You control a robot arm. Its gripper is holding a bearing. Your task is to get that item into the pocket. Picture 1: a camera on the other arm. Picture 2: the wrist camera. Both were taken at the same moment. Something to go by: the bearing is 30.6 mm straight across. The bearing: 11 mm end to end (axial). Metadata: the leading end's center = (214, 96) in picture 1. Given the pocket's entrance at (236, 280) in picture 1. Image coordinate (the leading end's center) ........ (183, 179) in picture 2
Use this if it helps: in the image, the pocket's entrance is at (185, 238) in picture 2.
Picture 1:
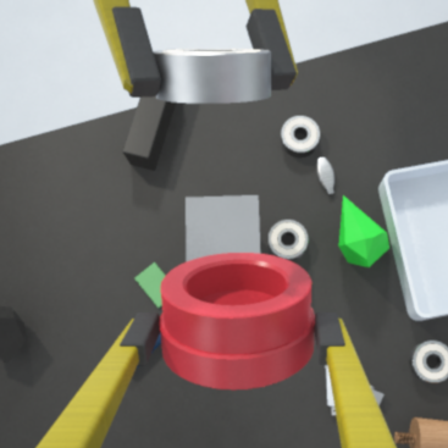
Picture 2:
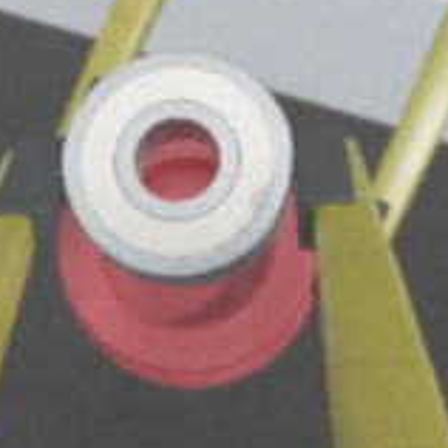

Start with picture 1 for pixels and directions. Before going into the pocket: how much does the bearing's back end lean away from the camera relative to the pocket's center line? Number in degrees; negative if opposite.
0

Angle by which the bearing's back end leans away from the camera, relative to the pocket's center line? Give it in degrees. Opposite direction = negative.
0

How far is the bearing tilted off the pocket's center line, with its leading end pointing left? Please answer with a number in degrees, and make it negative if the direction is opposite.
0

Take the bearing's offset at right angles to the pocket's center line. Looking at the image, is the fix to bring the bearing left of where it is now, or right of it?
The fix is to bring it right.

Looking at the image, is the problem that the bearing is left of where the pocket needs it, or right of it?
It's left of it.

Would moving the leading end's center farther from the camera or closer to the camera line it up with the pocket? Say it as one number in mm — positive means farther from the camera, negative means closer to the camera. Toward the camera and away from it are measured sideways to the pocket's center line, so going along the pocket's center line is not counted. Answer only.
-1
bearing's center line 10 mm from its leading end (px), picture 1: (212, 55)
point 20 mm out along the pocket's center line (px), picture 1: (234, 219)
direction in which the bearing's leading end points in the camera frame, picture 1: [0.00, 0.89, 0.45]
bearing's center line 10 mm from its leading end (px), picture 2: (177, 161)
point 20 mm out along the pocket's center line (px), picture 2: (176, 215)
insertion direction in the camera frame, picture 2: [0.02, 0.30, 0.95]
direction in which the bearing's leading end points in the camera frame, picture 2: [0.02, 0.30, 0.95]
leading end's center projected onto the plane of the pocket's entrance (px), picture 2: (205, 250)
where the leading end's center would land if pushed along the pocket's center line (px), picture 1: (222, 279)

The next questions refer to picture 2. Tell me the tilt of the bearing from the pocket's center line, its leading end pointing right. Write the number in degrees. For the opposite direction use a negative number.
0
